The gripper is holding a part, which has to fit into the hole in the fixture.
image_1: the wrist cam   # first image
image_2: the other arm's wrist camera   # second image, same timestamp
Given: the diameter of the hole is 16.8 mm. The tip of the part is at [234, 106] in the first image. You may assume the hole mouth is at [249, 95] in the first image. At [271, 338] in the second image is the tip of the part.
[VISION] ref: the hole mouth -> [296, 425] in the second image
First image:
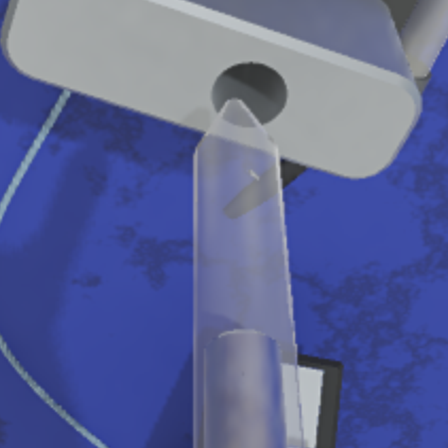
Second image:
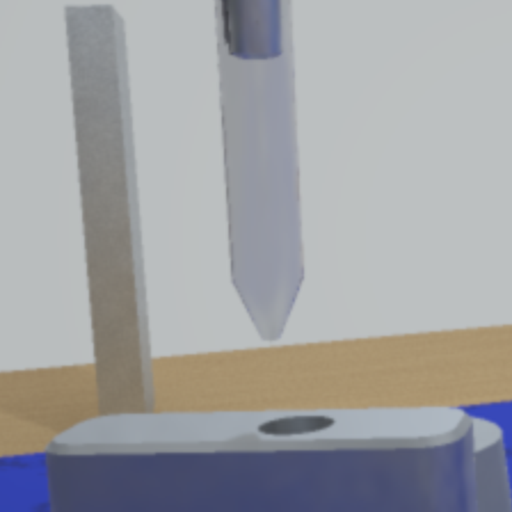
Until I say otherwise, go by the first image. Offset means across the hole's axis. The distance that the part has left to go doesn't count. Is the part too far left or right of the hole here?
left

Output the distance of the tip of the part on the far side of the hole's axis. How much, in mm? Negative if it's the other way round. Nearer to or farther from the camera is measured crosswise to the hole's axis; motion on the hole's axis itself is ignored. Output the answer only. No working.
-8.9

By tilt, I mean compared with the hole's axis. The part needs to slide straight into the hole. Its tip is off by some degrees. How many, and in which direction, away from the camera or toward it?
9.7 degrees, toward the camera.

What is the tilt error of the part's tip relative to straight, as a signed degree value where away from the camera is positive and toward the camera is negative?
-9.7°
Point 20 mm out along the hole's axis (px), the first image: [252, 146]
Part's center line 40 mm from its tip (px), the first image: [241, 265]
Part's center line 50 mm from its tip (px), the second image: [259, 120]
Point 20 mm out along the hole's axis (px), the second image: [290, 336]
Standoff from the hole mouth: 18.5 mm
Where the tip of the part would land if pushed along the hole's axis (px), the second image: [276, 418]
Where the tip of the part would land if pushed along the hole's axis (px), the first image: [232, 60]

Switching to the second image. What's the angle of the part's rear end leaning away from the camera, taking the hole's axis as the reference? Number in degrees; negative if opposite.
-9.7

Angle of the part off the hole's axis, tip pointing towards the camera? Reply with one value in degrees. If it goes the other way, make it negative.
-9.7
